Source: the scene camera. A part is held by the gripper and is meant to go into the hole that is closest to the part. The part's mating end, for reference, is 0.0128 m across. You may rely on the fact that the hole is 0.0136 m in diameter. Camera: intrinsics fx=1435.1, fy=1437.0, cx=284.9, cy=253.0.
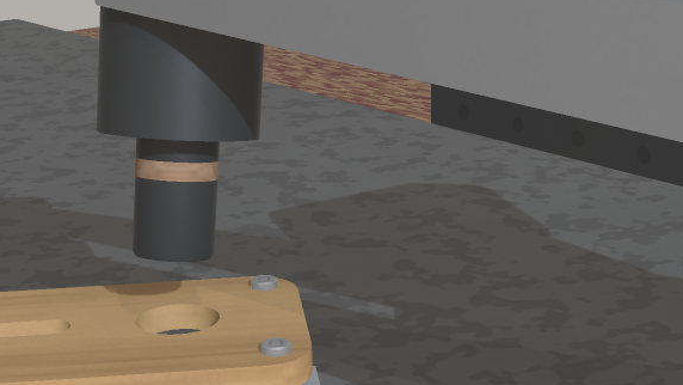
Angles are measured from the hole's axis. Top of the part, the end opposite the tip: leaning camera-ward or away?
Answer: Away
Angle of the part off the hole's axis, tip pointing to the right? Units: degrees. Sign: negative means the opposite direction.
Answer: -6
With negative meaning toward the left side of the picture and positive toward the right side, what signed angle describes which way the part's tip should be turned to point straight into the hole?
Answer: +6°
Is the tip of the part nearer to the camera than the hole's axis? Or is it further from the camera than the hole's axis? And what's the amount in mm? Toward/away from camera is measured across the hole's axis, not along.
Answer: 3.0 mm nearer
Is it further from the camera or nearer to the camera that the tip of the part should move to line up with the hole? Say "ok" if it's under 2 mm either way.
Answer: Further
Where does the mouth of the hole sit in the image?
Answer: (177, 318)
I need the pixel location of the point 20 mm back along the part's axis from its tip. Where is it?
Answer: (178, 126)
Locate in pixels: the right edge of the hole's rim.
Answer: (219, 316)
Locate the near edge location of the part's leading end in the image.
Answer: (174, 261)
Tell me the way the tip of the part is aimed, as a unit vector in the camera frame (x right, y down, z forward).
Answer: [-0.05, 0.99, 0.15]
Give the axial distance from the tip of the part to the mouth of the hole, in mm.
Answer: 11.7
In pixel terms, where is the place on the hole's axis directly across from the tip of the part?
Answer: (173, 249)
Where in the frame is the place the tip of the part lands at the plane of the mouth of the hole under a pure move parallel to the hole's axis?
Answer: (177, 325)
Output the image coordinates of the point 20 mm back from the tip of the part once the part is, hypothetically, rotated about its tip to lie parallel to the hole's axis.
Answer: (164, 129)
